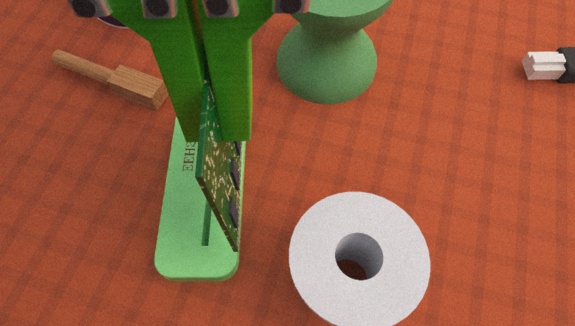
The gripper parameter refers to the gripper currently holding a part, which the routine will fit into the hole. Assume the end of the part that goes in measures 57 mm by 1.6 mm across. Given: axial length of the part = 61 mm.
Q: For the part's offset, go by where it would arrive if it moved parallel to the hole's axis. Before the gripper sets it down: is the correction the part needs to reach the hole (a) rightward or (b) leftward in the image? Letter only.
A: b

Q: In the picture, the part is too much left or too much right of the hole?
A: Too much right

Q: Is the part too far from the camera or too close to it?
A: Too close to the camera, by 10.4 mm.

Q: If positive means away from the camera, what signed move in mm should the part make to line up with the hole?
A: +10.4 mm

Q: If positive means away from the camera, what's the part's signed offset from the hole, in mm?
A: -10.4 mm

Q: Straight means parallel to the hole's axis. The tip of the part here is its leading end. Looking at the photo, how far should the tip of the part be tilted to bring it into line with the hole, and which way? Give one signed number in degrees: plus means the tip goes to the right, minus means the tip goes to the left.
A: -1.8°

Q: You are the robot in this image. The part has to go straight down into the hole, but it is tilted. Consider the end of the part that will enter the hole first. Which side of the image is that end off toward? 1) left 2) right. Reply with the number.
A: 2
